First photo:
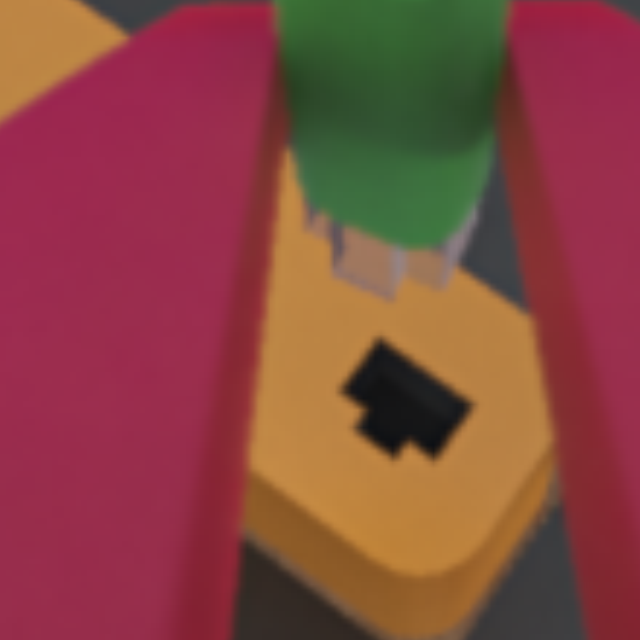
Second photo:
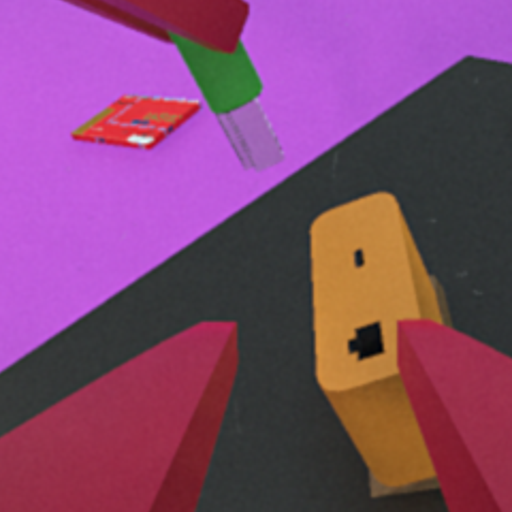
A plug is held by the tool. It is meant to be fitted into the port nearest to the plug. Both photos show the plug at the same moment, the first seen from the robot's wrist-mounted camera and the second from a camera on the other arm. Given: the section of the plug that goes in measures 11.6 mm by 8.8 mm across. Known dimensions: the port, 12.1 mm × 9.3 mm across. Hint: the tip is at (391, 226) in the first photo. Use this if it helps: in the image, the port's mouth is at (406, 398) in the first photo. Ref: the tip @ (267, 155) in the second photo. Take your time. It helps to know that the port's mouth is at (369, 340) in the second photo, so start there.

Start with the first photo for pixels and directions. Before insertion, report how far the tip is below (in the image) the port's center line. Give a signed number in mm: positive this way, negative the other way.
1
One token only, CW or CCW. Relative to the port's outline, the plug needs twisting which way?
CW
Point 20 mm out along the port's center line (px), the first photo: (408, 345)
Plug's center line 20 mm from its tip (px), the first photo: (392, 138)
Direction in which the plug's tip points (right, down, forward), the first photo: [-0.01, 0.48, 0.88]
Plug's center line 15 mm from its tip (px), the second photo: (236, 95)
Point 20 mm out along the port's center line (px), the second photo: (340, 283)
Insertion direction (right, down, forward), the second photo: [0.38, 0.75, 0.54]
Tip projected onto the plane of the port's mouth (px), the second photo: (363, 340)
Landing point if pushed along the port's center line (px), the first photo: (391, 406)
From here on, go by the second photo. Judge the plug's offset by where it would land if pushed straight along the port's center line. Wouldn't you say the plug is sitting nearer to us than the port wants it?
No
